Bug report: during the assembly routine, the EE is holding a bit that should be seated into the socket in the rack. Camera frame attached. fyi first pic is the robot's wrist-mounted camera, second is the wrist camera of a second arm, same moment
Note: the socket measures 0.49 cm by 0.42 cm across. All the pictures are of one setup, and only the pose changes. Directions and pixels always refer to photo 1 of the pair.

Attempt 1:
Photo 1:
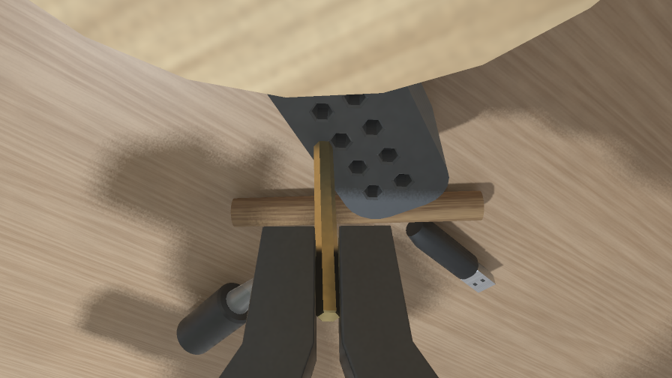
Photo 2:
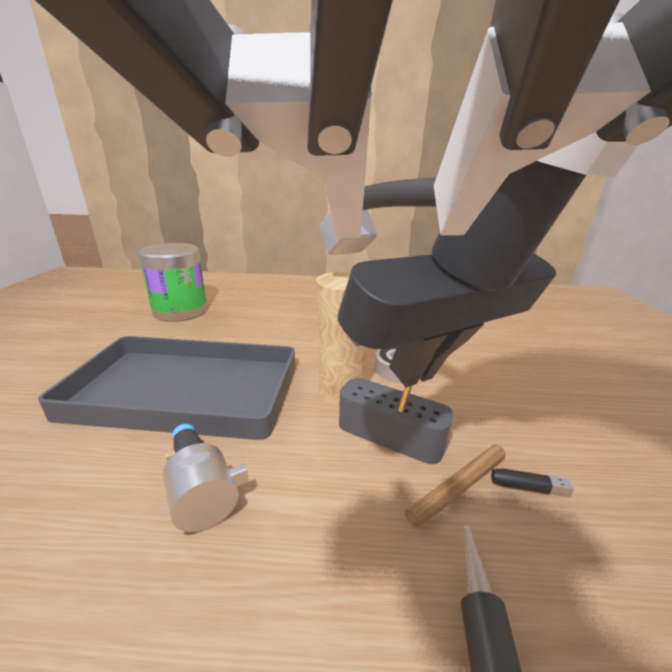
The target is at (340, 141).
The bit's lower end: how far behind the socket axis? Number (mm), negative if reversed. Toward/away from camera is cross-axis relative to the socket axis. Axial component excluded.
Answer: 0
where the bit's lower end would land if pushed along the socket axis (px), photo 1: (323, 141)

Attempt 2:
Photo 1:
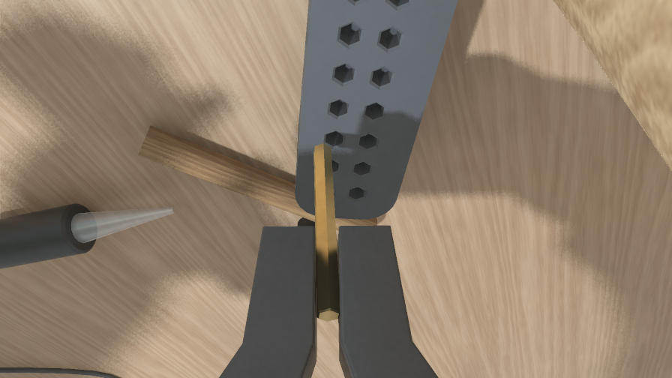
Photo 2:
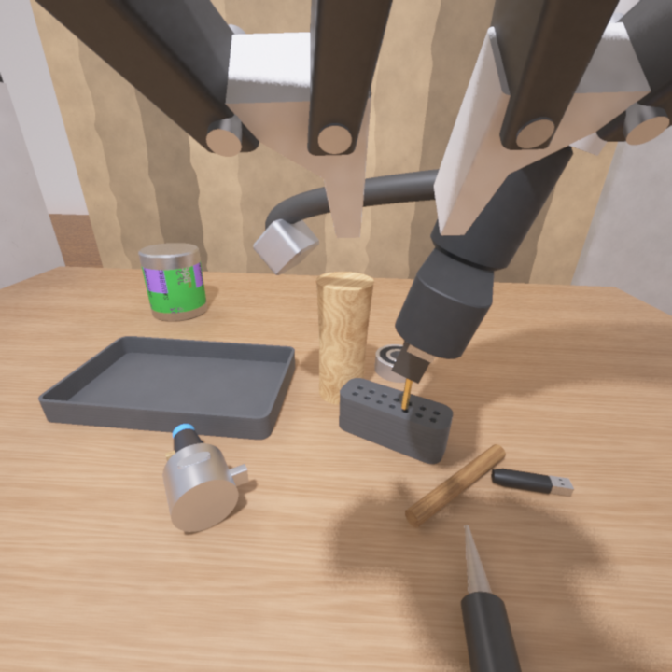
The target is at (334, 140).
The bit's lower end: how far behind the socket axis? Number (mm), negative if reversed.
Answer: -1
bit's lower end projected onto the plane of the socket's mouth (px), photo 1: (322, 138)
